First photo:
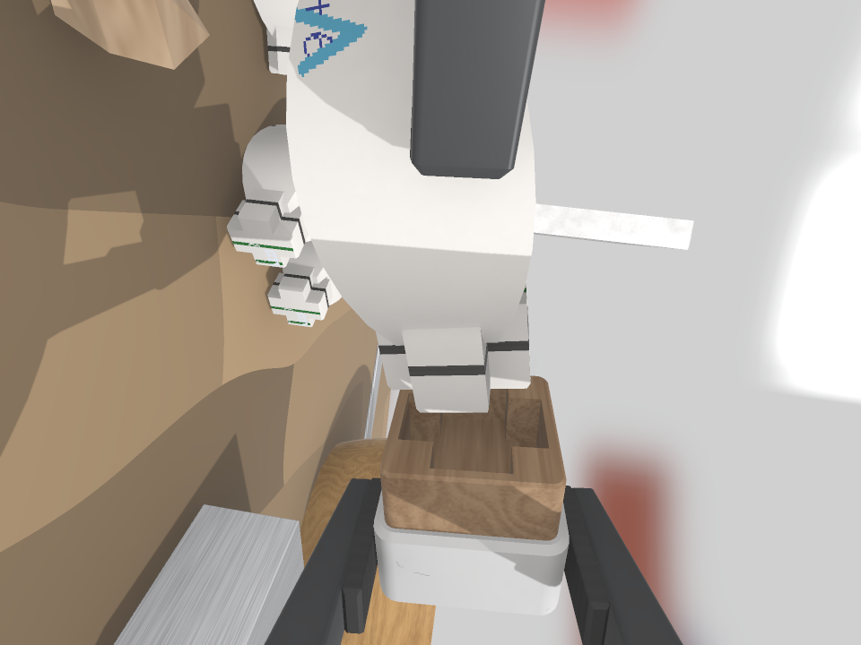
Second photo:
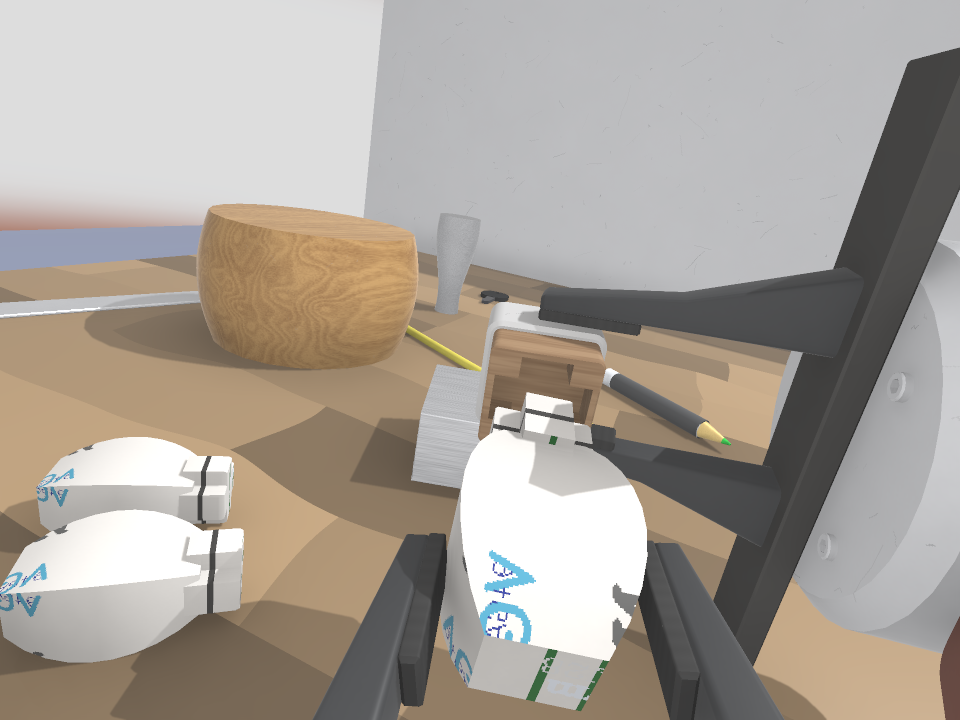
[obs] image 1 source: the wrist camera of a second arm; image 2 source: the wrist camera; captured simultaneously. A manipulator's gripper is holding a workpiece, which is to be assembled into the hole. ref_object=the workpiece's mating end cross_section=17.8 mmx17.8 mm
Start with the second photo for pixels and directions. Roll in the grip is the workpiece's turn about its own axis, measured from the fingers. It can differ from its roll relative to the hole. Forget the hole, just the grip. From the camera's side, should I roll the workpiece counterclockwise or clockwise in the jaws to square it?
counterclockwise

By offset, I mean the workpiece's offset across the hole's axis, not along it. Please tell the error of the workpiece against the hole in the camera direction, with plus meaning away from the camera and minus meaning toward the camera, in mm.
+1.7 mm

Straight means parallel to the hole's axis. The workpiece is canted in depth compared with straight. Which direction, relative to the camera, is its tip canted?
Toward the camera

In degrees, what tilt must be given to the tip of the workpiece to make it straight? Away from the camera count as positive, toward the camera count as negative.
+7°

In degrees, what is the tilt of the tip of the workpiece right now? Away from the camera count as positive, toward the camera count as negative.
-7°

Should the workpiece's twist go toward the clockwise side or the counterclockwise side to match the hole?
counterclockwise

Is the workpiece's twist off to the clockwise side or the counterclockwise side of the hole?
clockwise

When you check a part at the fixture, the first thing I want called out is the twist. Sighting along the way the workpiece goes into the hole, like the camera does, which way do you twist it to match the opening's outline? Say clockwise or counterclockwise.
counterclockwise
